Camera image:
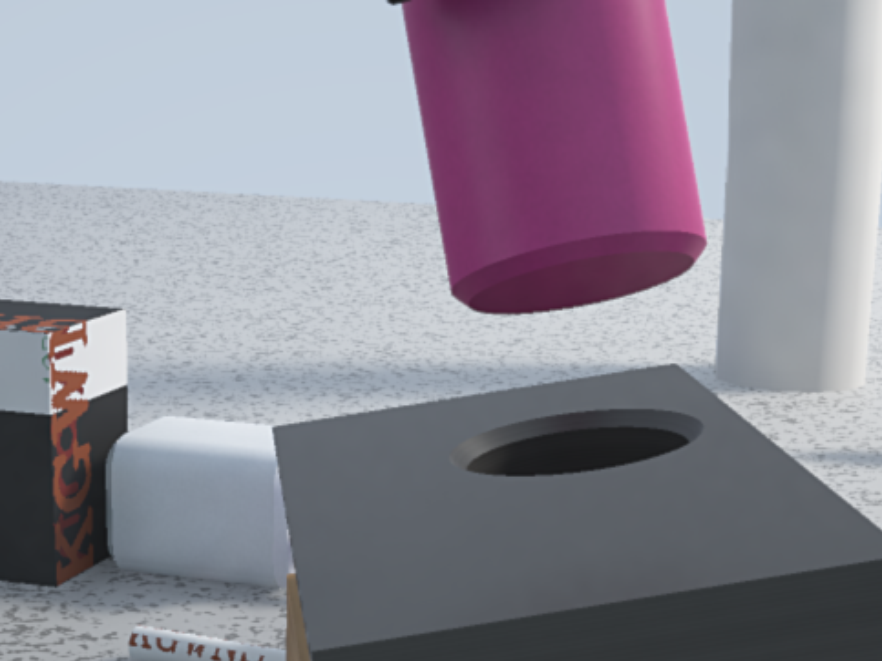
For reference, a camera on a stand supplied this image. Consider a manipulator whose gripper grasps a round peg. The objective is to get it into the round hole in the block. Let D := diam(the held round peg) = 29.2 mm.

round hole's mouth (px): [575, 440]
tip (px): [580, 284]
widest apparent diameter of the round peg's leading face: 230 px
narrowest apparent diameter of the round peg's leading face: 47 px
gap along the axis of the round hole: 25.5 mm
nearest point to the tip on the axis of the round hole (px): [553, 246]
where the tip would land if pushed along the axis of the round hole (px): [604, 502]
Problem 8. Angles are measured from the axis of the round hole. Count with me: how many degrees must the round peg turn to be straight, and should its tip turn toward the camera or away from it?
21.0 degrees, away from the camera.
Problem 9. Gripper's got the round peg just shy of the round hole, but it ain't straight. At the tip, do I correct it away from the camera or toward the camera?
Away
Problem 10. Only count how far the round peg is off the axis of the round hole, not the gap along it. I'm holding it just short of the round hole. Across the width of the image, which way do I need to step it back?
To the left.
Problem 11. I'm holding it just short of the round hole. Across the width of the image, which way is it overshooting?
To the right.
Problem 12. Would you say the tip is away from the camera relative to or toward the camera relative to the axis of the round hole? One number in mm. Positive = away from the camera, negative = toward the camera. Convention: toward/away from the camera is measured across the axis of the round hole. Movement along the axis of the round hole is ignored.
-31.7
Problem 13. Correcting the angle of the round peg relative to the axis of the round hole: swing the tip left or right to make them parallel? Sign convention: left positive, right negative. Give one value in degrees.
3.6
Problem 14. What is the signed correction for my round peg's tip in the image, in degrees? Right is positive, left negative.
-3.6°
